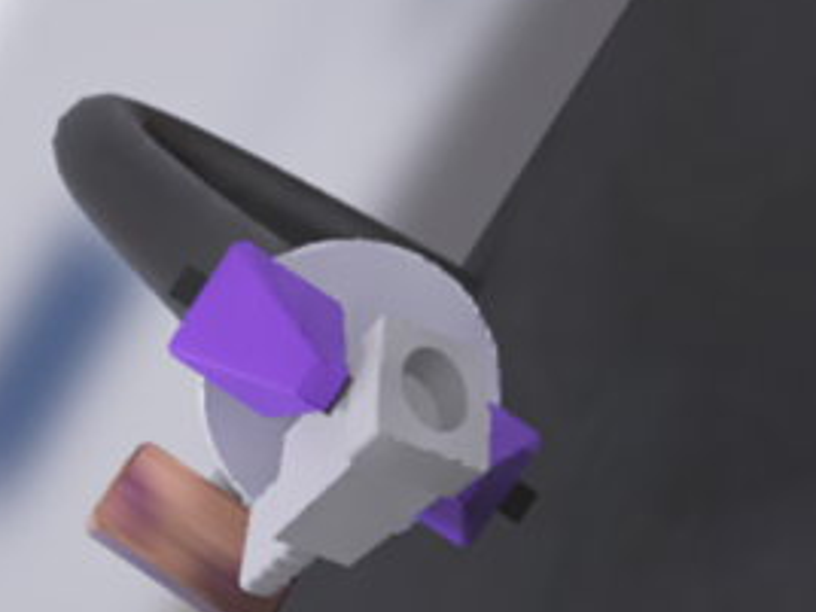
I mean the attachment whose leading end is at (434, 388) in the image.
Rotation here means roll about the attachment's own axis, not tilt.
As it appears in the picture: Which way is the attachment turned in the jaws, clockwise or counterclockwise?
counterclockwise
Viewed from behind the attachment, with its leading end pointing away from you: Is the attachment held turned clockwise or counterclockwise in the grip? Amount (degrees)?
clockwise, 15.8°
